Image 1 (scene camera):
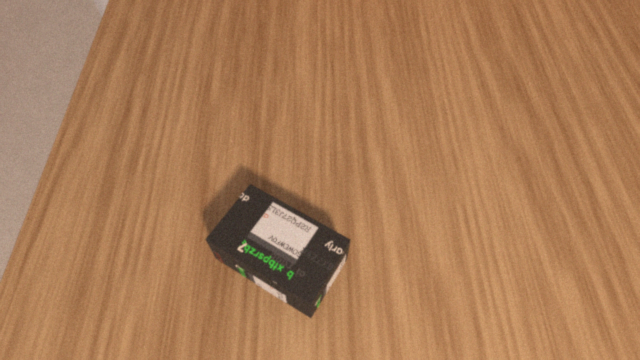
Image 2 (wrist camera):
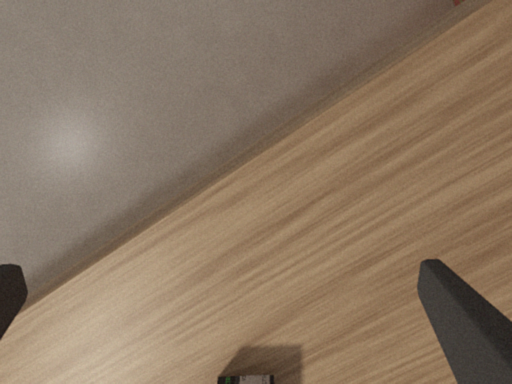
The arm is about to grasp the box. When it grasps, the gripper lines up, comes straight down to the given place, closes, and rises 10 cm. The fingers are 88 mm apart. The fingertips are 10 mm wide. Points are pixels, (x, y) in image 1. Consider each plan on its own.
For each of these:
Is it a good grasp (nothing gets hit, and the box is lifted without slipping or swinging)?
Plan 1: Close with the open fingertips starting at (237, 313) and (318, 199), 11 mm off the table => Yes.
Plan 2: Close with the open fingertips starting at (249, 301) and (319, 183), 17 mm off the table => Yes.
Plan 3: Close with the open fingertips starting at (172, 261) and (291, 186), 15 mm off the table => No.
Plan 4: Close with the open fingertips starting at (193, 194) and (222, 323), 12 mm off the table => No.
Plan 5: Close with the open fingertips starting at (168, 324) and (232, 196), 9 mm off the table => No.
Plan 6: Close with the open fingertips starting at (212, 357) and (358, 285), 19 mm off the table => No.
